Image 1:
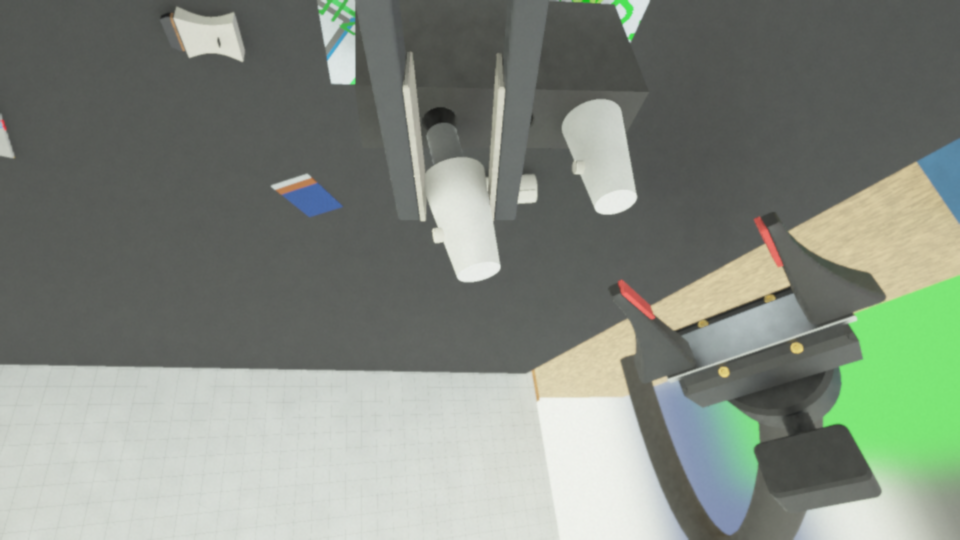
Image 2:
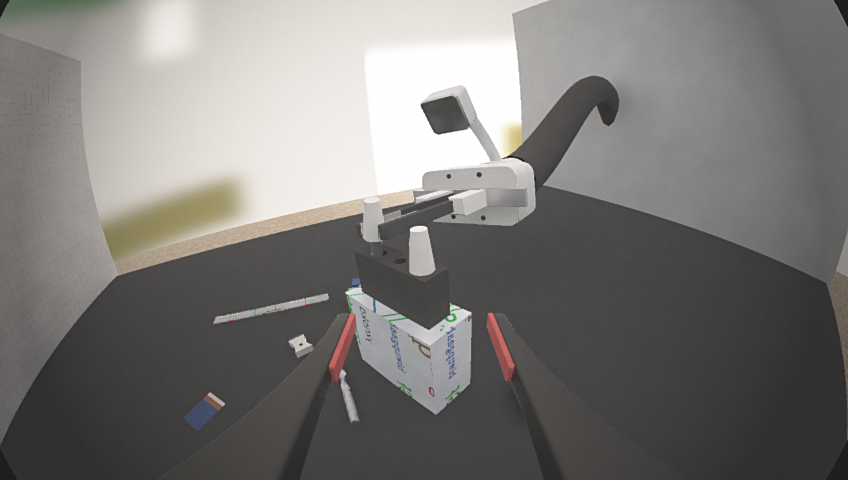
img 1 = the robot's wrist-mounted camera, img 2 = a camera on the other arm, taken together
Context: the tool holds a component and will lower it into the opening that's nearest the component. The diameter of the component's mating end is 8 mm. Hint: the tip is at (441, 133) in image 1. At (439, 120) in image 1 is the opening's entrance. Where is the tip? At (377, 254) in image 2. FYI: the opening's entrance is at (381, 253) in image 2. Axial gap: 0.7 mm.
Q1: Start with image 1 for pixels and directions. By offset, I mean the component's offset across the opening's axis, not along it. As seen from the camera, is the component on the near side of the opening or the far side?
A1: far

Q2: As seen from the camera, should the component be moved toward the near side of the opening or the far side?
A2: near

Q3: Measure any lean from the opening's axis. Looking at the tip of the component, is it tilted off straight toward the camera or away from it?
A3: Toward

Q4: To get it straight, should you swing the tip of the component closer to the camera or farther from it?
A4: farther
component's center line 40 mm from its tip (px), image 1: (478, 269)
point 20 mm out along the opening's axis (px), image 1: (446, 183)
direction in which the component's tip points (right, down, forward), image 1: [-0.24, -0.89, 0.38]
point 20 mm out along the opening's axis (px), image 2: (377, 226)
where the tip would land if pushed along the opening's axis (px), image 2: (377, 255)
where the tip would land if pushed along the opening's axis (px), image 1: (441, 131)
